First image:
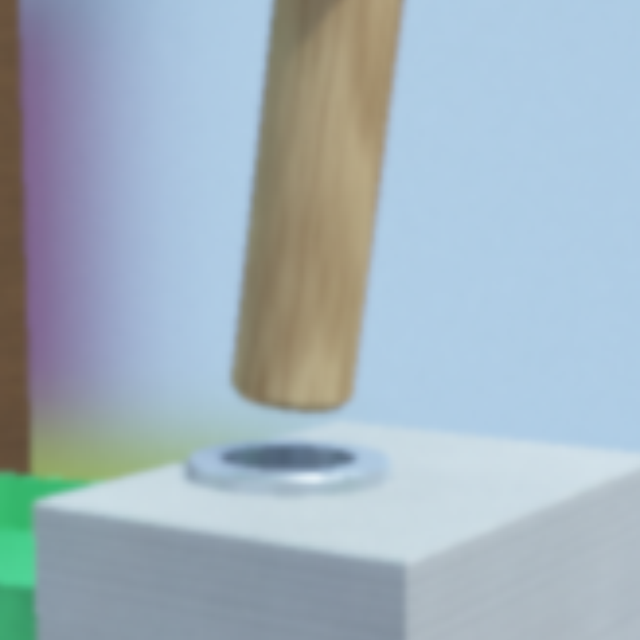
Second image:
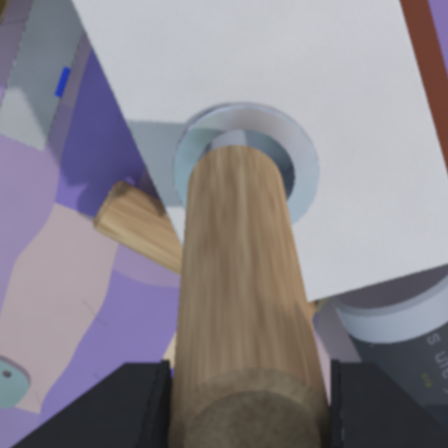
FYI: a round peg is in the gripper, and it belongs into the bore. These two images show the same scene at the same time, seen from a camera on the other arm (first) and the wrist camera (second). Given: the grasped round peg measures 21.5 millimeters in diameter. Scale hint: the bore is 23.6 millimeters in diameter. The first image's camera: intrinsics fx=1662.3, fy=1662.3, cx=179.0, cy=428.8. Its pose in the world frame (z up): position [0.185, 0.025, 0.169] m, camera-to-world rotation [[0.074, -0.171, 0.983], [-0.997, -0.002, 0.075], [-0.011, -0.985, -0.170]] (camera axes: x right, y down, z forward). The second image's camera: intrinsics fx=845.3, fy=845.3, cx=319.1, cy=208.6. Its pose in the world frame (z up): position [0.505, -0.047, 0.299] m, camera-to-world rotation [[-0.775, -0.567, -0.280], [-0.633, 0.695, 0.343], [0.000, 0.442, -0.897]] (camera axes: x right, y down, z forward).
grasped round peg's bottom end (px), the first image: (290, 401)
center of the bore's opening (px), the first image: (288, 457)
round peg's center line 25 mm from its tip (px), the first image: (307, 257)
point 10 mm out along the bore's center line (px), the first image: (288, 399)
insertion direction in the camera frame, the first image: [0.01, 0.99, 0.17]
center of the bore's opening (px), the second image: (245, 176)
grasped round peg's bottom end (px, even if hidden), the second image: (235, 186)
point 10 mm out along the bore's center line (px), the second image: (242, 194)
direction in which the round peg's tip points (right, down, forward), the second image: [-0.11, -0.39, 0.91]
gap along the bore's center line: 9.4 mm
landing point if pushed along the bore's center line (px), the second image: (238, 170)
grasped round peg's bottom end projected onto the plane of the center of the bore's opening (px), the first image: (290, 454)
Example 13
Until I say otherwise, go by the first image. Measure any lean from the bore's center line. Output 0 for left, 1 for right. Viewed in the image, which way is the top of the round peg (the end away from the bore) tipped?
1
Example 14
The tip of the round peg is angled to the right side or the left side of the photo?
It is angled to the left side.
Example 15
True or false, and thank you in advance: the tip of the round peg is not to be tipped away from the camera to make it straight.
True
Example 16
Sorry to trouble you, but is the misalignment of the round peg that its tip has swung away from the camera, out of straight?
Yes
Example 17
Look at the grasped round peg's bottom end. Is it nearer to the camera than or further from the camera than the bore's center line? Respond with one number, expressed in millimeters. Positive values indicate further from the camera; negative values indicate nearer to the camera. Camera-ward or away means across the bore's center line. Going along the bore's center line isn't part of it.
2.2
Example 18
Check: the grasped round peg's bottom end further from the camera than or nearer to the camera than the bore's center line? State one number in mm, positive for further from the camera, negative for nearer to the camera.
2.2
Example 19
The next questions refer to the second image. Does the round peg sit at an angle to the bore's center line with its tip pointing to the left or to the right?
left
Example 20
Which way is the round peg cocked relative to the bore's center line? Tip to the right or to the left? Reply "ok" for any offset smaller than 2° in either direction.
left
